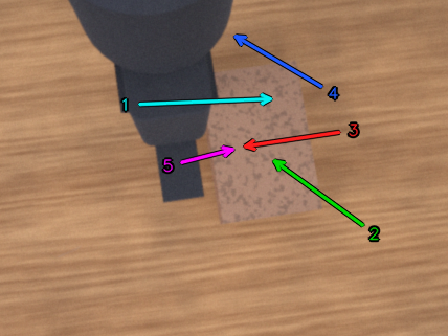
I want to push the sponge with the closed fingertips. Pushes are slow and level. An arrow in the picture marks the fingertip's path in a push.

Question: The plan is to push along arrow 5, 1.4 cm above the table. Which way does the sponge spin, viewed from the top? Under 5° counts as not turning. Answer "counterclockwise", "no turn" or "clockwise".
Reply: no turn
